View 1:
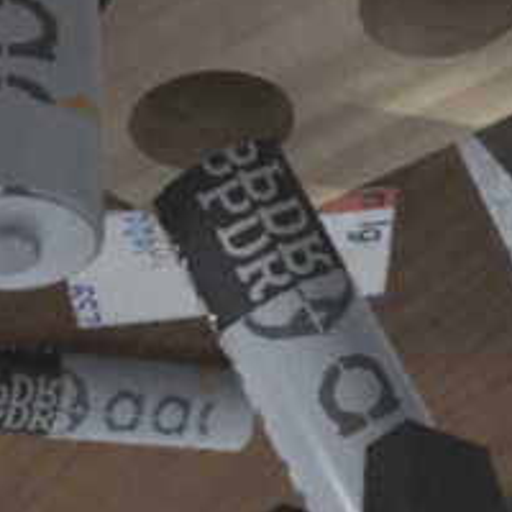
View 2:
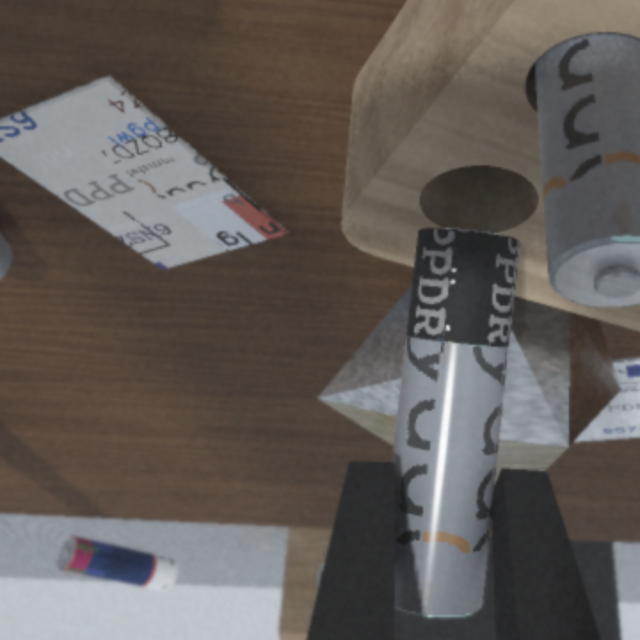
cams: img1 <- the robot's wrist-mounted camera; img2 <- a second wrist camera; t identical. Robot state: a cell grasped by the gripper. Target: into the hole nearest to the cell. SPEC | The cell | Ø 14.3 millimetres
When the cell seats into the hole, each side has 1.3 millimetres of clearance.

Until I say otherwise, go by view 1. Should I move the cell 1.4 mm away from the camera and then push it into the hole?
No. That move goes the wrong way. Tilt the cell's rear end 22° left and 19° toward the camera, pivoting on its tip. Shift the cell 1.4 mm toward the camera. Then push it straight in.
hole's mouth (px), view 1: x=212, y=123
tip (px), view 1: x=213, y=173
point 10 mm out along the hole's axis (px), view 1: x=219, y=205
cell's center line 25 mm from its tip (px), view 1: x=333, y=396
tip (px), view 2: x=469, y=233
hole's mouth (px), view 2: x=478, y=201
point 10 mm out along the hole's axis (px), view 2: x=479, y=261
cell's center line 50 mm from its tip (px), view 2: x=429, y=600
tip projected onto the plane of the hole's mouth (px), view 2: x=469, y=203
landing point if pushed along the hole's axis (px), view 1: x=209, y=131
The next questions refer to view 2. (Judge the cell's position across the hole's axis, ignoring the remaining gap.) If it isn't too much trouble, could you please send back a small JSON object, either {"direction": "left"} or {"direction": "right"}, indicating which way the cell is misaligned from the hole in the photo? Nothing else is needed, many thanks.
{"direction": "left"}
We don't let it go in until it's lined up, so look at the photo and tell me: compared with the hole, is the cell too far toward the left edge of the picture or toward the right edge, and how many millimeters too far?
Toward the left edge, 1.4 mm
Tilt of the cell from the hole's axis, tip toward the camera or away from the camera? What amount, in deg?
toward, 28°
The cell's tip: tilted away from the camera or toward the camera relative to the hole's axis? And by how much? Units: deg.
toward, 28°
